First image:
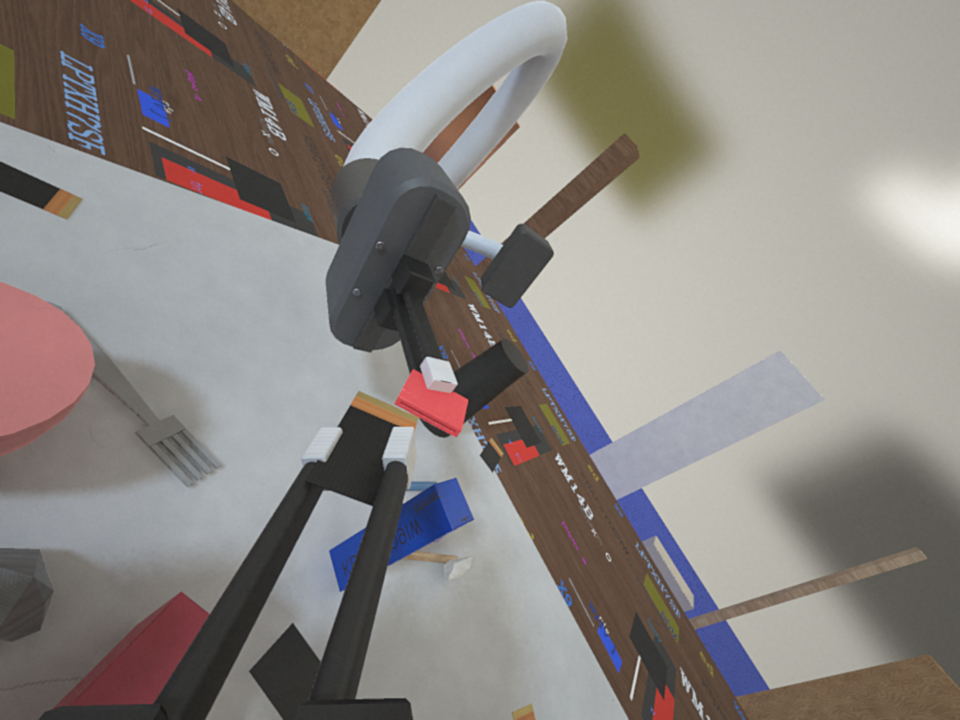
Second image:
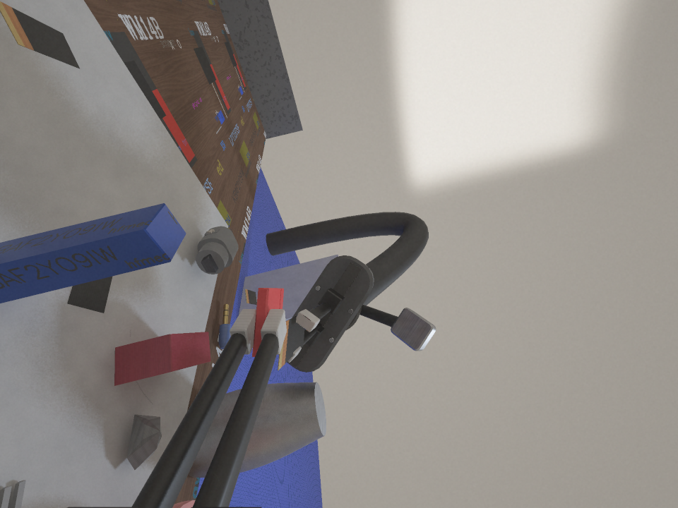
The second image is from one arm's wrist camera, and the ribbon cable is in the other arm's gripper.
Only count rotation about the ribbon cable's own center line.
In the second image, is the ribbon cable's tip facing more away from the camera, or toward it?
Toward
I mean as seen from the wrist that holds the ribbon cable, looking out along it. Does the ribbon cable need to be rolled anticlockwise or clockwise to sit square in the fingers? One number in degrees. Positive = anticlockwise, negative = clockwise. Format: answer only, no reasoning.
29
